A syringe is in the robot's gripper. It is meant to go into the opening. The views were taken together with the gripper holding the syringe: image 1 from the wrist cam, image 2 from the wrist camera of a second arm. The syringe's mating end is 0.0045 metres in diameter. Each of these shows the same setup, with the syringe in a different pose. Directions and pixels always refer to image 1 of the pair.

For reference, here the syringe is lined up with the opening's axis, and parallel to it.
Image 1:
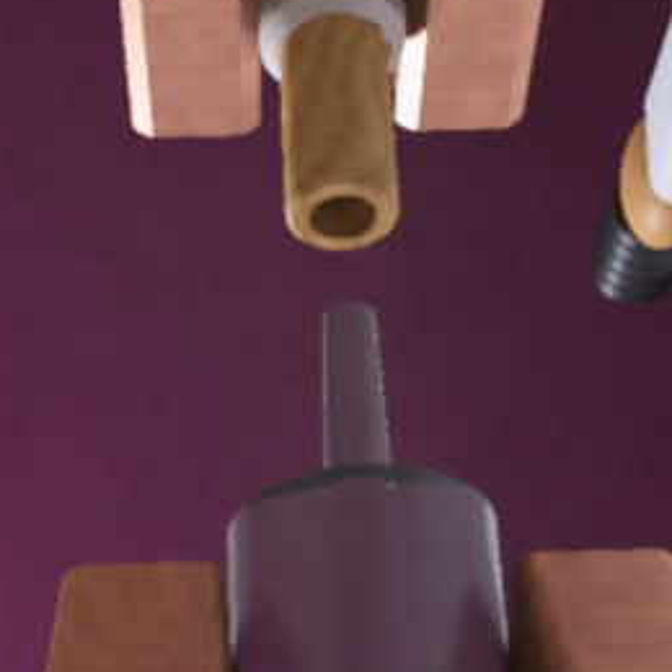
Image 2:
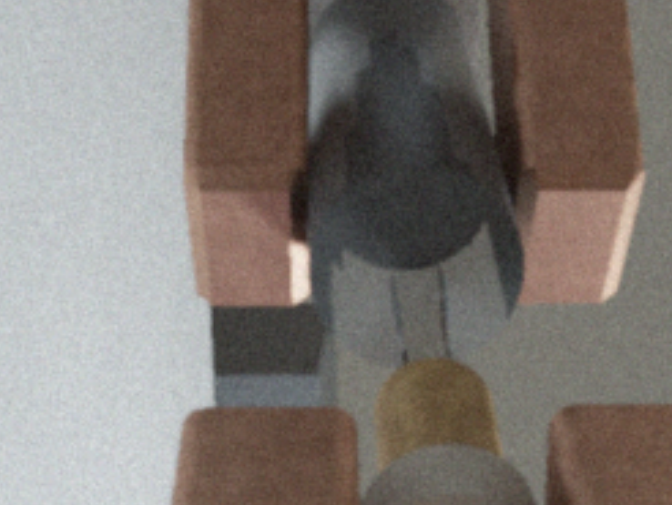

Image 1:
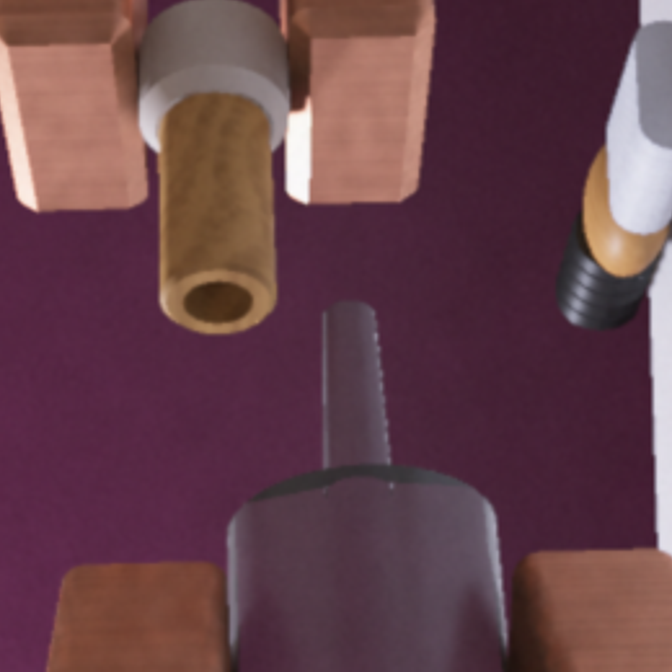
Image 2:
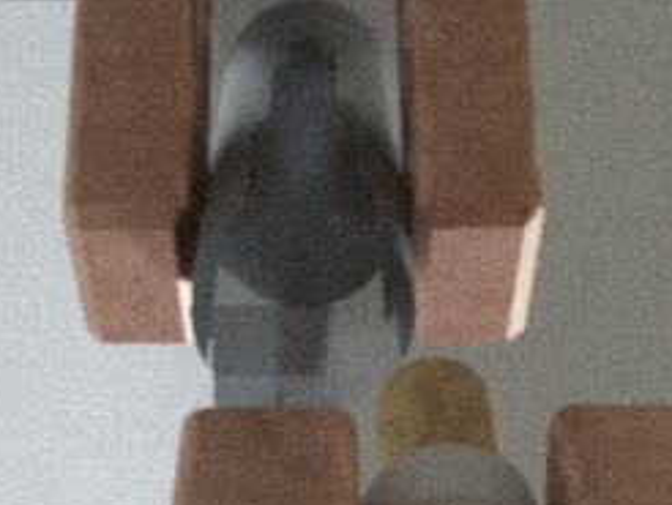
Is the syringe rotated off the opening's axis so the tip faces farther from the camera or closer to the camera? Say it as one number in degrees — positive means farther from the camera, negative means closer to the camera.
0.0
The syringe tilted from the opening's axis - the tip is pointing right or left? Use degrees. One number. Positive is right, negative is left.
0.0
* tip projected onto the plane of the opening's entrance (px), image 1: x=347, y=303
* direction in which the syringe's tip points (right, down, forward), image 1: [-0.03, -0.90, 0.43]

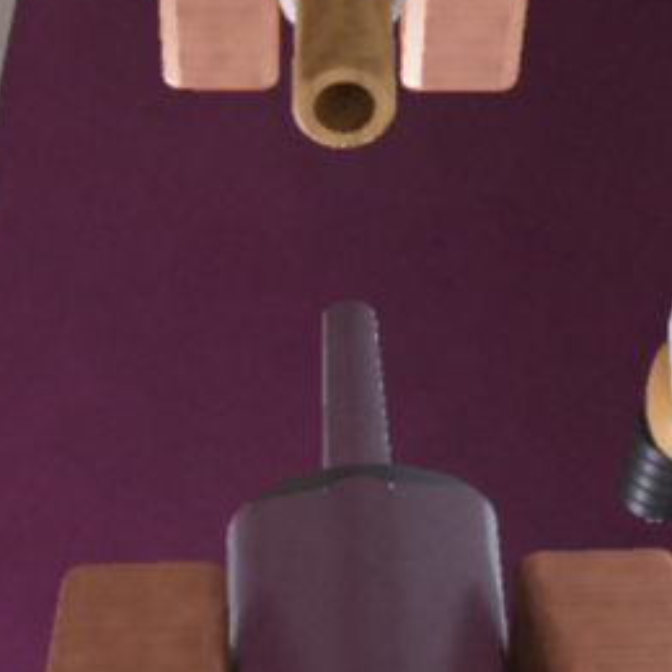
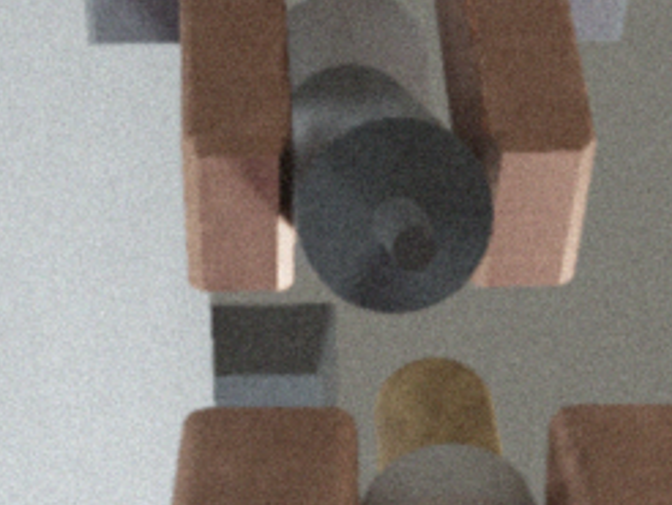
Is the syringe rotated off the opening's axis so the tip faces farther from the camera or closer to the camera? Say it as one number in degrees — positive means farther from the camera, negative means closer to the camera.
-11.4
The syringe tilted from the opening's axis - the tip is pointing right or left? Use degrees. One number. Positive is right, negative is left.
-2.4
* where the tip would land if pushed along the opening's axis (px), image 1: x=346, y=87
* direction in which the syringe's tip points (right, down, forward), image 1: [-0.03, -0.90, 0.43]

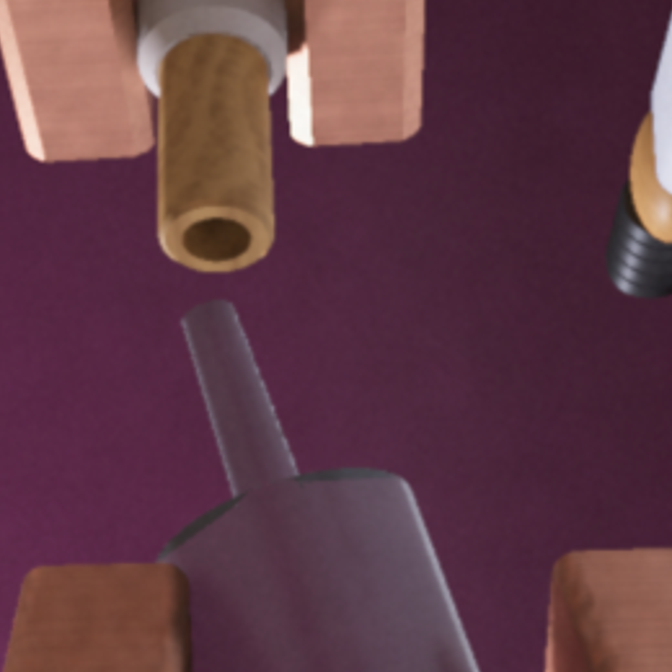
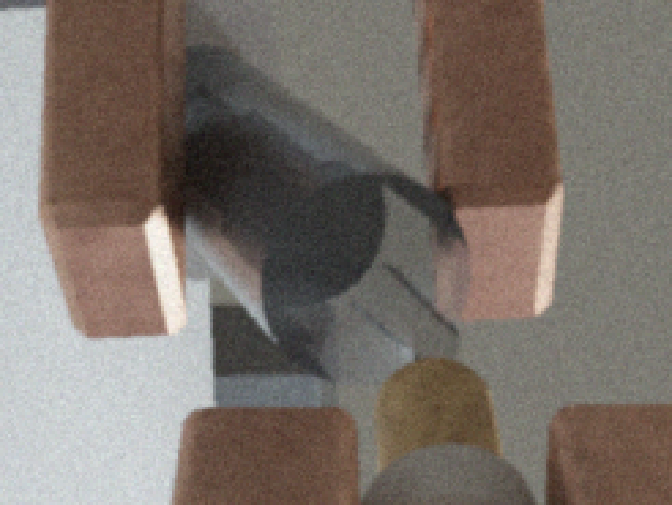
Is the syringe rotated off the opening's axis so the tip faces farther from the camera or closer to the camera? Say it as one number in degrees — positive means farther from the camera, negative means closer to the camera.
-4.7
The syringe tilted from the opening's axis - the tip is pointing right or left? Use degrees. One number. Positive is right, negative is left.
-15.7
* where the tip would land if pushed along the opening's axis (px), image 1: x=206, y=227
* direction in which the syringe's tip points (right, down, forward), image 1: [-0.30, -0.90, 0.33]

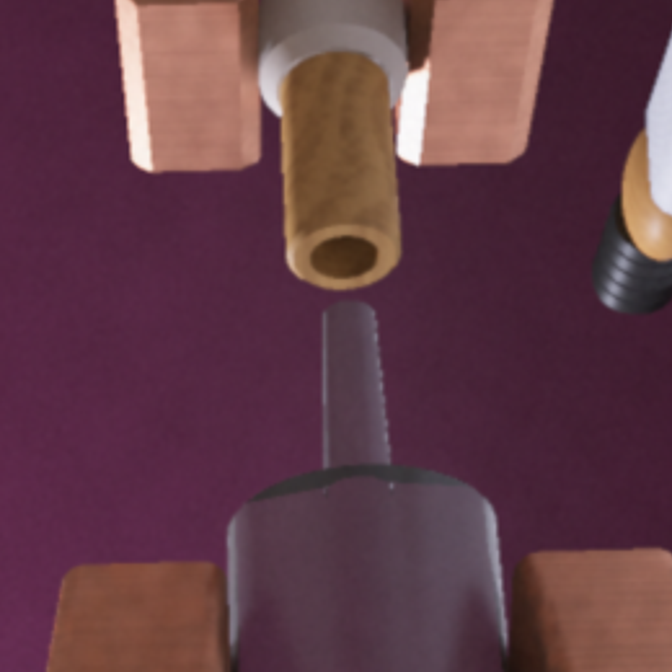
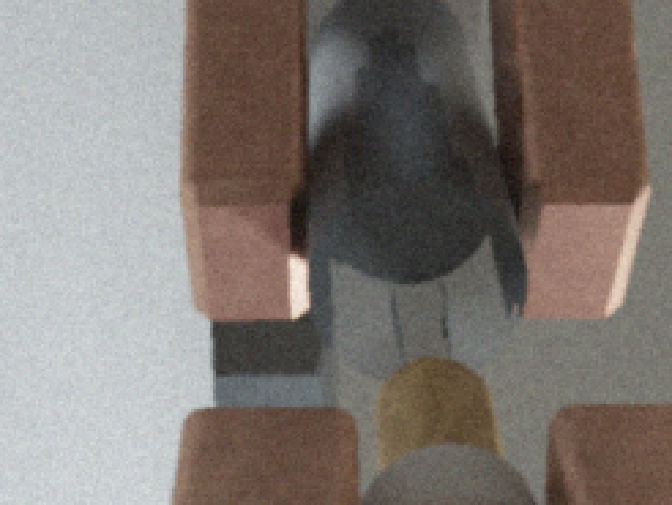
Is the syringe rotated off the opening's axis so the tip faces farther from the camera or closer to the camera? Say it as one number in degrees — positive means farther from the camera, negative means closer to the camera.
0.1
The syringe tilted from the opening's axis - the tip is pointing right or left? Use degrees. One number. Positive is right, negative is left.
0.0
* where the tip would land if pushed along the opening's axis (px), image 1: x=345, y=257
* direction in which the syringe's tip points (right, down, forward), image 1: [-0.03, -0.90, 0.43]
